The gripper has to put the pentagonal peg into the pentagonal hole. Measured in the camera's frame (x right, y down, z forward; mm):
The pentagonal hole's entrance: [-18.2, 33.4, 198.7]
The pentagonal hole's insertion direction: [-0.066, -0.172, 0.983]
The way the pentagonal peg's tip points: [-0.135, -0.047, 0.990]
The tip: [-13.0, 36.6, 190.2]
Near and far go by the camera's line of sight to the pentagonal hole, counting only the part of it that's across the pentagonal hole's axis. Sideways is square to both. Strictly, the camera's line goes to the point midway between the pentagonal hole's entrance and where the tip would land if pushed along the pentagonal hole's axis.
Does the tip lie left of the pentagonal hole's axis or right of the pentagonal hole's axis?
Right
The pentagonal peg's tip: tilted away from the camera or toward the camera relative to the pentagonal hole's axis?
Away
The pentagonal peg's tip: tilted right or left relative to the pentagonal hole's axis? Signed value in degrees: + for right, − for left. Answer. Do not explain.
-4
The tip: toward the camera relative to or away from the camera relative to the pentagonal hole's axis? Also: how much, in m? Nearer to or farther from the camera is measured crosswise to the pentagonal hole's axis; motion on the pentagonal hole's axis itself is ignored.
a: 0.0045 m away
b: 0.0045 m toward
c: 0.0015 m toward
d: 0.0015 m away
d
